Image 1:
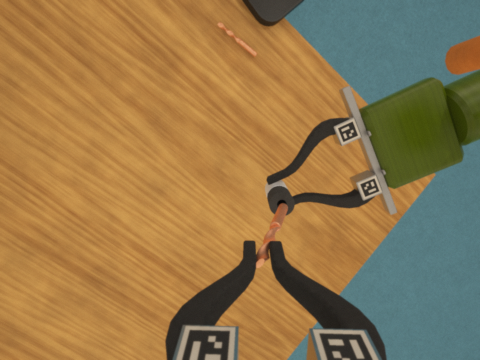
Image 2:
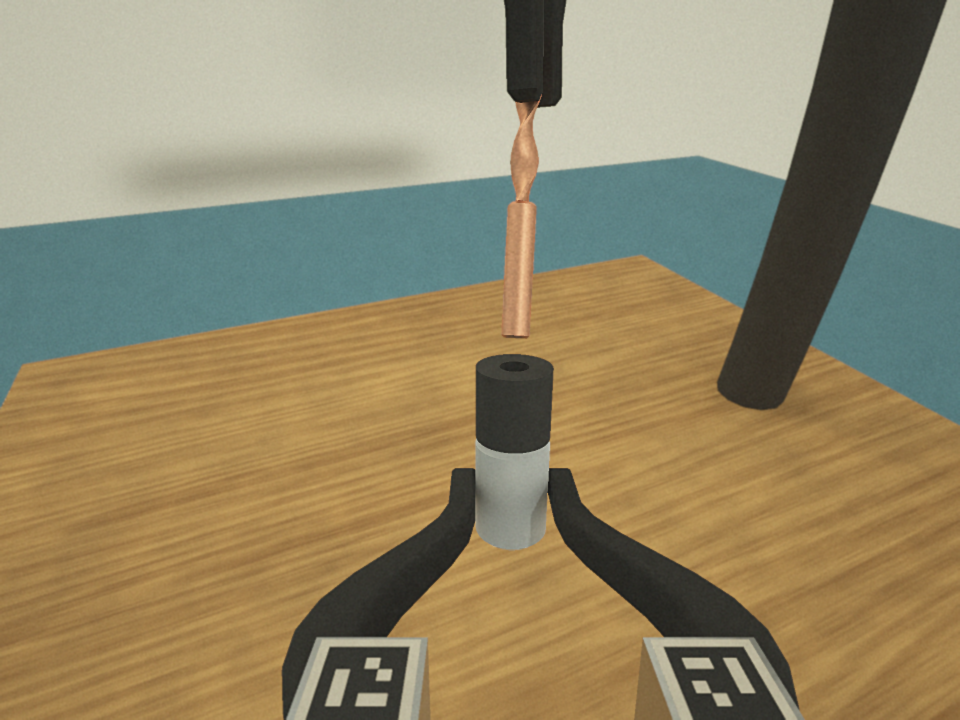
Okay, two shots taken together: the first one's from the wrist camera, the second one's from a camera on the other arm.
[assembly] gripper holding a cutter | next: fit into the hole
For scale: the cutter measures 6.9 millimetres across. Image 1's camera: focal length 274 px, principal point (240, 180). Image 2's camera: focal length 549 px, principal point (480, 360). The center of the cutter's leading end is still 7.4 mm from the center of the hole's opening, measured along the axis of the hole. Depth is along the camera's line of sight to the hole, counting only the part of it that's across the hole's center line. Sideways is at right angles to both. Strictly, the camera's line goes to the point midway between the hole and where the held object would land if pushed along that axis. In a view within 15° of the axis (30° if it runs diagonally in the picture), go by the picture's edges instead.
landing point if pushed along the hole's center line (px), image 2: (514, 366)

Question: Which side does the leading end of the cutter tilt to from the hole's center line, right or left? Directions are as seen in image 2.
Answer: left
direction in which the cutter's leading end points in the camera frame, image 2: [-0.05, 1.00, 0.04]
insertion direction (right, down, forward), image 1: [0.02, -0.22, 0.97]
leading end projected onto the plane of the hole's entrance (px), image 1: (282, 204)
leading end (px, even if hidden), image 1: (283, 207)
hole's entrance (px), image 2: (514, 366)
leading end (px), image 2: (515, 338)
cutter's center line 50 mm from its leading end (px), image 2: (526, 128)
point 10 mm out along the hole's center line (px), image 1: (283, 208)
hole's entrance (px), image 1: (281, 204)

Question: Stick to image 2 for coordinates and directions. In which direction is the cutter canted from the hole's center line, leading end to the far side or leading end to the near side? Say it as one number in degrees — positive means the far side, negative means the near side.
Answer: -17

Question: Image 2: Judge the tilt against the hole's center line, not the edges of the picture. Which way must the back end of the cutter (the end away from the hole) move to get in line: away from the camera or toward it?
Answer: Toward it
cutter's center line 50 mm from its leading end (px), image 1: (269, 241)
